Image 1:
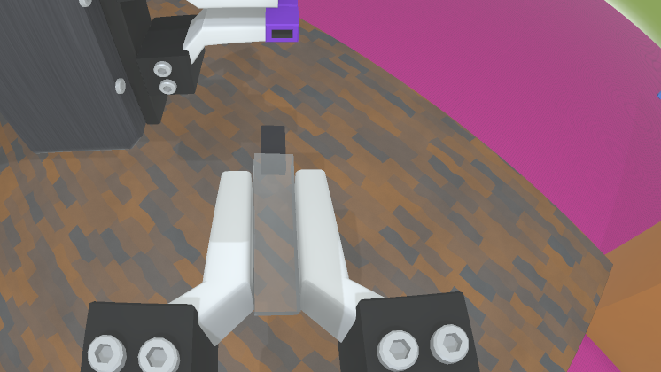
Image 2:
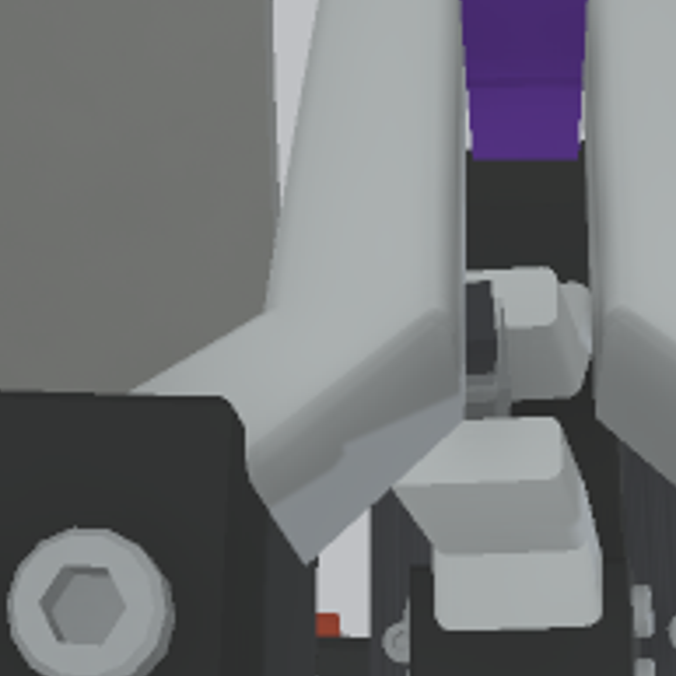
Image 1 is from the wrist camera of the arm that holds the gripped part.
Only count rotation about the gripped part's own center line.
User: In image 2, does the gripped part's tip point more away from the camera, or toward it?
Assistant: Toward

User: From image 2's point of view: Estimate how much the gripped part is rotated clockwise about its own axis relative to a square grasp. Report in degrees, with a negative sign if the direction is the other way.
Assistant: -5

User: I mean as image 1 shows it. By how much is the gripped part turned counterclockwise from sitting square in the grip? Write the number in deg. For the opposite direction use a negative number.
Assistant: -5
